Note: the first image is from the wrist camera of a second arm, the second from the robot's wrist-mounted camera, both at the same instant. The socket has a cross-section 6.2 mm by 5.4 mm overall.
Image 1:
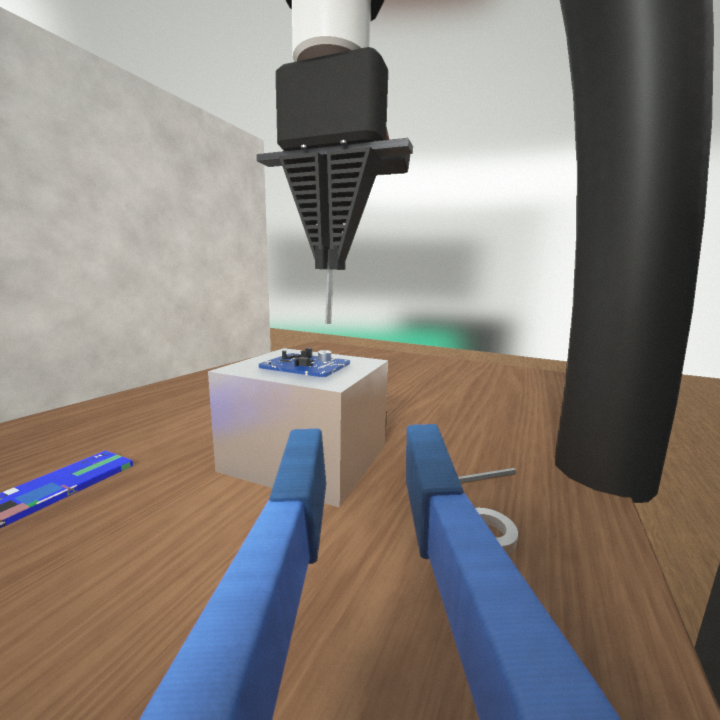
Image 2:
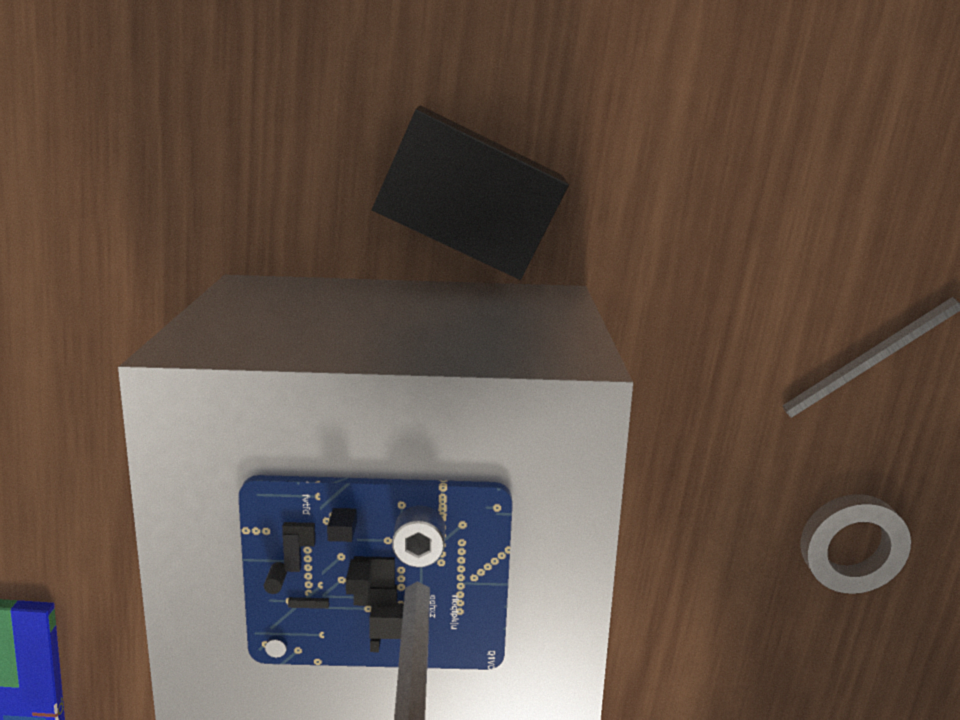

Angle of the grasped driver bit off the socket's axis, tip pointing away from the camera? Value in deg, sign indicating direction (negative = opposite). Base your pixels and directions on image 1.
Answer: -1
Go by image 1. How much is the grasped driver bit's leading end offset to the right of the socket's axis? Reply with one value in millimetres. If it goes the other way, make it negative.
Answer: +3.1
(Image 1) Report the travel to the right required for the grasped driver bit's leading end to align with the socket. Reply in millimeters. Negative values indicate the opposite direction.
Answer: -3.1
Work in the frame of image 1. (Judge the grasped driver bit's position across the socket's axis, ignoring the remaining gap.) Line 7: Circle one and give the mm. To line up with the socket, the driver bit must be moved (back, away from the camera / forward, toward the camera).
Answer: Forward, toward the camera, 3.0 mm
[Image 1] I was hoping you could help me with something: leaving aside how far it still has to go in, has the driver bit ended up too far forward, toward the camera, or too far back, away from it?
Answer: back
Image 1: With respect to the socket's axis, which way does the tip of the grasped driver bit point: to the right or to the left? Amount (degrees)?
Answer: Left, 2 deg
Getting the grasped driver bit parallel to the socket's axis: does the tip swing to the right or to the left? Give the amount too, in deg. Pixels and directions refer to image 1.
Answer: Right, 2 deg
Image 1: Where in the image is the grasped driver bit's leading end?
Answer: (328, 323)
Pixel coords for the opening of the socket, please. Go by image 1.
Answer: (324, 351)
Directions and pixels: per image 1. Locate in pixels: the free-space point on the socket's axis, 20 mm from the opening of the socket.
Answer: (324, 329)
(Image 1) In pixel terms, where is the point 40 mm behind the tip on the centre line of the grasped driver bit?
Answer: (330, 278)
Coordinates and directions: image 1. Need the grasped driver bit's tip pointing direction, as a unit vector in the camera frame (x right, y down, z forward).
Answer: [-0.07, 0.98, 0.19]
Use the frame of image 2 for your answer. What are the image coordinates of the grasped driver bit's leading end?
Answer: (417, 592)
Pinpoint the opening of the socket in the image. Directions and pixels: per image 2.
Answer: (418, 545)
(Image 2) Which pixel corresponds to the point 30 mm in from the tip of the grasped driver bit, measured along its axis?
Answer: (411, 689)
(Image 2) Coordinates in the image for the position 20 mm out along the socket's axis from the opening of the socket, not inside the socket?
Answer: (412, 595)
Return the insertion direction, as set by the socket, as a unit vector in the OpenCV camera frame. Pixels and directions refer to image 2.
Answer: [0.00, -0.32, 0.95]
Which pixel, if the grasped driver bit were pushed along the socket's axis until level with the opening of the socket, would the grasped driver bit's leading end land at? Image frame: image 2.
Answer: (424, 529)
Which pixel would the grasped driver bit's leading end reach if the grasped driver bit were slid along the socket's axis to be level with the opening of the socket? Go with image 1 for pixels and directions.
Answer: (328, 350)
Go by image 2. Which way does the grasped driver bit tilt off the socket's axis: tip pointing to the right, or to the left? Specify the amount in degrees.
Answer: Left, 1 deg
